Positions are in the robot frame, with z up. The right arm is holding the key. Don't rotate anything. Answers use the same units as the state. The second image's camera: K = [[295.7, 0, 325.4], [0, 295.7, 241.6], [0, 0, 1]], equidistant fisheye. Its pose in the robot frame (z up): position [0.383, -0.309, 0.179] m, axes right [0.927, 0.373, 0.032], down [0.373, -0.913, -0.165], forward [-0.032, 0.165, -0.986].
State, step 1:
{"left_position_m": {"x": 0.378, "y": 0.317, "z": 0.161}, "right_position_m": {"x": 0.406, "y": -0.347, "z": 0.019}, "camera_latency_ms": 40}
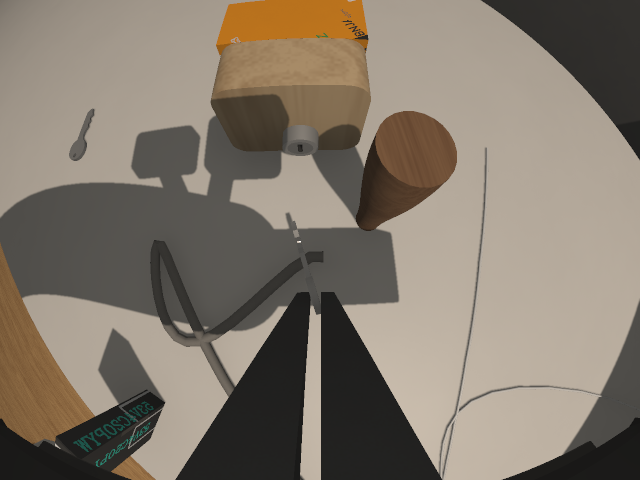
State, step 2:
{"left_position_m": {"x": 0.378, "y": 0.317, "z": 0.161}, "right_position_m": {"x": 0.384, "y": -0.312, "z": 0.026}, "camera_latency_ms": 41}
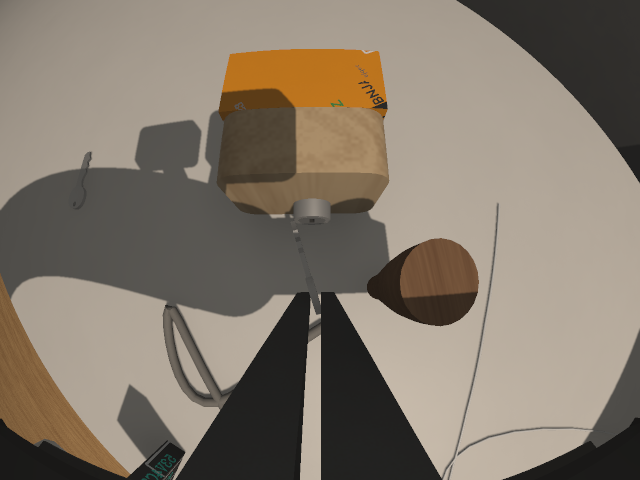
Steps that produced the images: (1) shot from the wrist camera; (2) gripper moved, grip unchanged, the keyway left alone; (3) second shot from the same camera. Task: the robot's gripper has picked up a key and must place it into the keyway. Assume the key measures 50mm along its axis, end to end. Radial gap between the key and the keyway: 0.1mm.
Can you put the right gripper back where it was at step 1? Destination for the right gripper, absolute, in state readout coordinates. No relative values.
{"x": 0.406, "y": -0.347, "z": 0.019}
